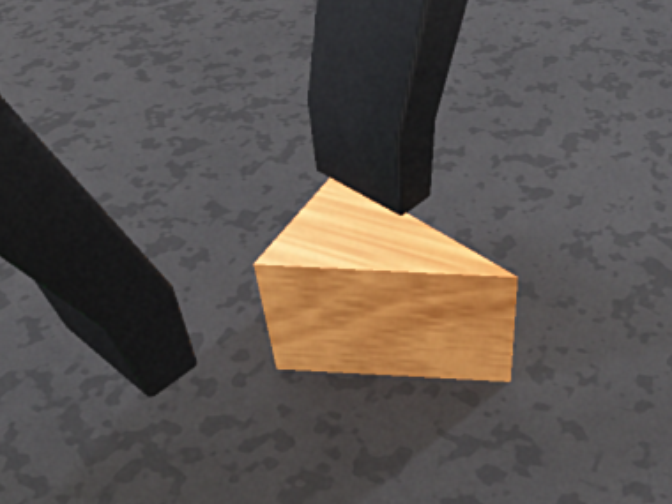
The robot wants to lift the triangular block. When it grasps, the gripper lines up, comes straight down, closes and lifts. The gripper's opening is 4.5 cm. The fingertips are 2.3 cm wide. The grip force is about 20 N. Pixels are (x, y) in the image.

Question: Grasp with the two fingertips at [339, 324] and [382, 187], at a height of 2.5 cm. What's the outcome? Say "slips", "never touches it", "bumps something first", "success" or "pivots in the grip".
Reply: success
